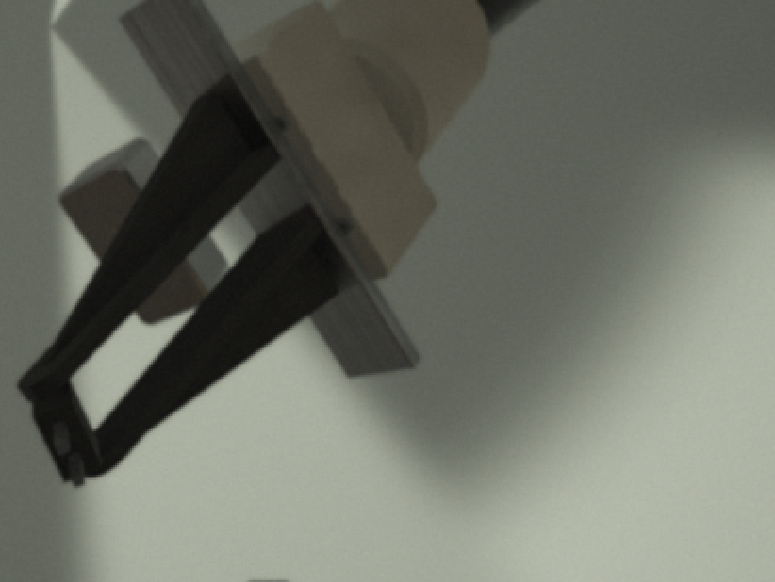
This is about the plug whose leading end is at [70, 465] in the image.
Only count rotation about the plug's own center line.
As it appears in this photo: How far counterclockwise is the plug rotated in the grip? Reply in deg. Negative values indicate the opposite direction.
-11
